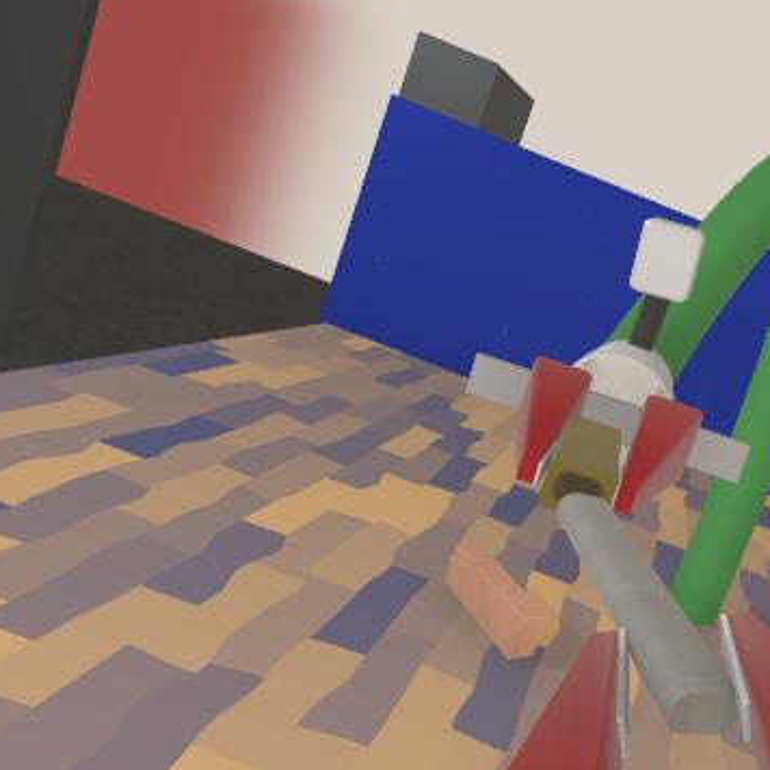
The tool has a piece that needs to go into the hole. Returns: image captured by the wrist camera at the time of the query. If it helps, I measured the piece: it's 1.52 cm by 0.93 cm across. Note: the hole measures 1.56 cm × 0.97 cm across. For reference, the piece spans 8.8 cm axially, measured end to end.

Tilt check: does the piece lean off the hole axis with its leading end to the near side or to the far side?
Near side
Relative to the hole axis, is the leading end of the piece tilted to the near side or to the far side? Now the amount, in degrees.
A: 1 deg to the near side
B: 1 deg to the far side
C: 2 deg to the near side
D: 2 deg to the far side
C
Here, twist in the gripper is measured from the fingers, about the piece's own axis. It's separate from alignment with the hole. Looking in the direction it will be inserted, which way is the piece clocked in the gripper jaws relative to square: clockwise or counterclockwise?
Clockwise
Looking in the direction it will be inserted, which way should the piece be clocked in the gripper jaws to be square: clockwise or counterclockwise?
Counterclockwise
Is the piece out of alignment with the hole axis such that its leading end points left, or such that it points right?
Left
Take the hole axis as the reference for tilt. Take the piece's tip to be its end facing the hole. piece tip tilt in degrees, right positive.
-18
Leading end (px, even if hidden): [583, 509]
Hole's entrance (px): [577, 492]
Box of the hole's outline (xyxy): [551, 473, 603, 511]
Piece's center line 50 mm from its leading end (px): [638, 602]
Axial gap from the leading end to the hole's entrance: 17.8 mm
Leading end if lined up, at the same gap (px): [573, 511]
